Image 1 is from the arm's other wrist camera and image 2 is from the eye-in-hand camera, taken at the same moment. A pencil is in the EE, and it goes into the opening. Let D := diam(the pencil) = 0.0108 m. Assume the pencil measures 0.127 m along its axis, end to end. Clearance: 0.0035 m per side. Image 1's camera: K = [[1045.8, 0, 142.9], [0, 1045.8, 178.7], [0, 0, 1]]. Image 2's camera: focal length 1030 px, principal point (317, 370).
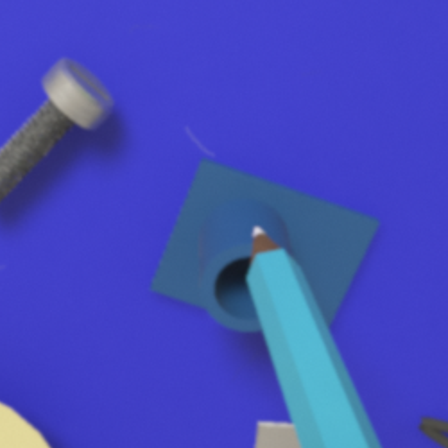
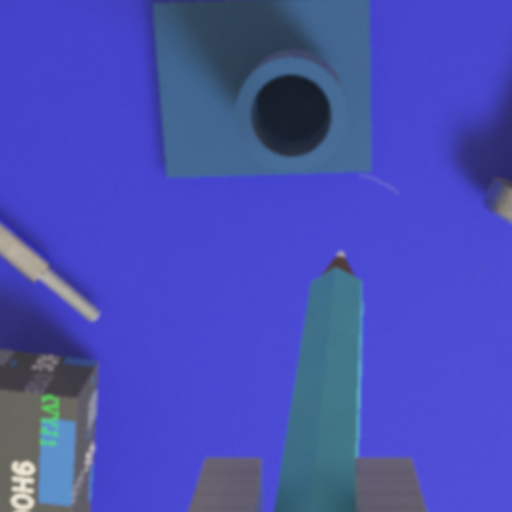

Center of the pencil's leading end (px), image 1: (256, 229)
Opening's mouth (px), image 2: (291, 116)
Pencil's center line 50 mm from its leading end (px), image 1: (296, 333)
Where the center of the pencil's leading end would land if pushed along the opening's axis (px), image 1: (250, 188)
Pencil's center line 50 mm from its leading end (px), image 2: (331, 351)
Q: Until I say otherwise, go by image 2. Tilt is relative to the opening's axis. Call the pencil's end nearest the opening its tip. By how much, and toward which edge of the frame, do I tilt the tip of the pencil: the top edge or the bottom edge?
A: 4° toward the bottom edge
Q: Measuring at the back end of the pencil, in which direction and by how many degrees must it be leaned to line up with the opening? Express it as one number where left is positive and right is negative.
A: -3°
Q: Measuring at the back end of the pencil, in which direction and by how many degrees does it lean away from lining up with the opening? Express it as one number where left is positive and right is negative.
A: +3°
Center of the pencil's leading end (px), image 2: (340, 253)
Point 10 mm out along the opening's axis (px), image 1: (251, 307)
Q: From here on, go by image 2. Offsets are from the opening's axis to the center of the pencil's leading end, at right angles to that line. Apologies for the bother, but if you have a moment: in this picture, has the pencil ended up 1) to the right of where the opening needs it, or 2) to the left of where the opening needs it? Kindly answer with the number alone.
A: 1
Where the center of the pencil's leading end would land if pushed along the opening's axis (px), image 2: (338, 227)
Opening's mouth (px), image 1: (249, 288)
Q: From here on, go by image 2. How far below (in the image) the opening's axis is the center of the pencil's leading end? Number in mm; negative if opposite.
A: +25
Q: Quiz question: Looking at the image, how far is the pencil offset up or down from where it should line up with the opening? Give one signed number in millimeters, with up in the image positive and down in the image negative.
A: -25 mm
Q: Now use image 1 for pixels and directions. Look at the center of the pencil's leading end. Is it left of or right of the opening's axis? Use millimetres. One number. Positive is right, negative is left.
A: +4
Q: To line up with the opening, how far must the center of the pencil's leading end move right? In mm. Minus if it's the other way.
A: -4
